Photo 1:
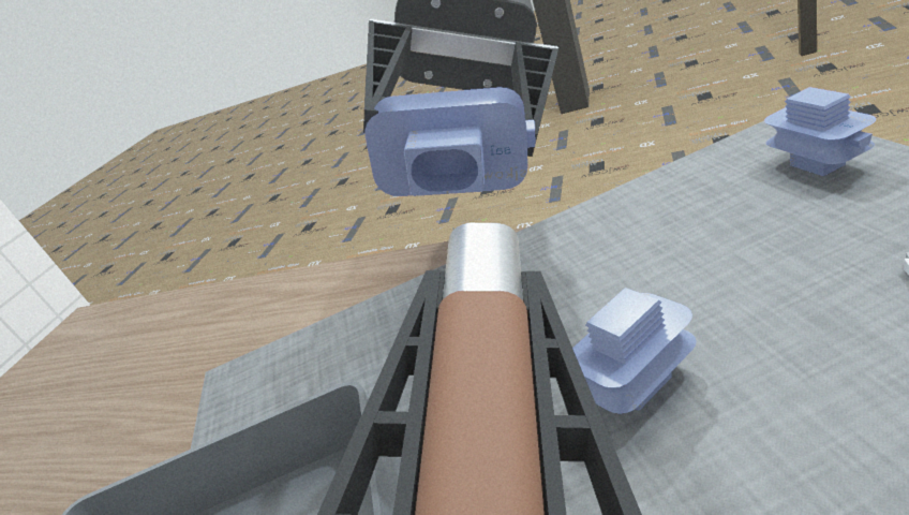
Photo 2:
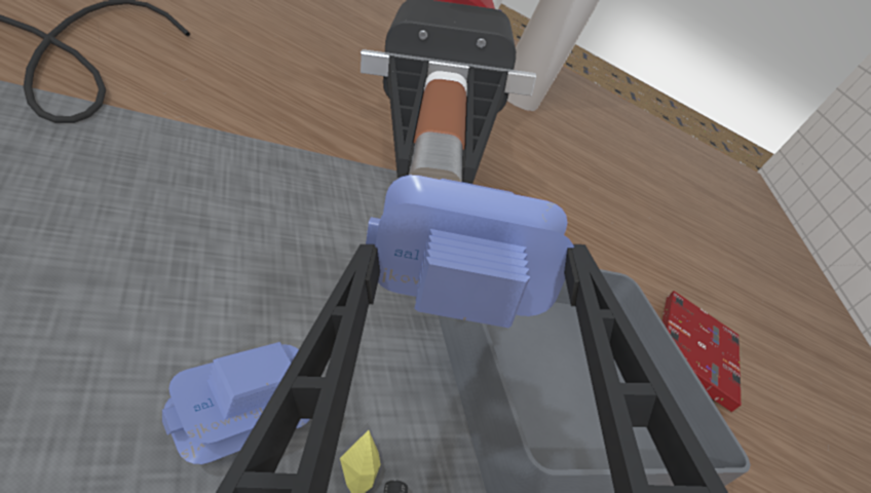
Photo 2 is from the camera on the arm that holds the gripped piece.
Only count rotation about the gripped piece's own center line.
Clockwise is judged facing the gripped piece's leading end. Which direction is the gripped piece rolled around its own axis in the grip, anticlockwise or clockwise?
Anticlockwise
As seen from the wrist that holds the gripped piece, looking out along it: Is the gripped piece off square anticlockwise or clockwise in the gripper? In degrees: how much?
Clockwise, 13°
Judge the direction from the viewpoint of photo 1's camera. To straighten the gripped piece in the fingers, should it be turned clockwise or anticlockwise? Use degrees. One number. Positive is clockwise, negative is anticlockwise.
13
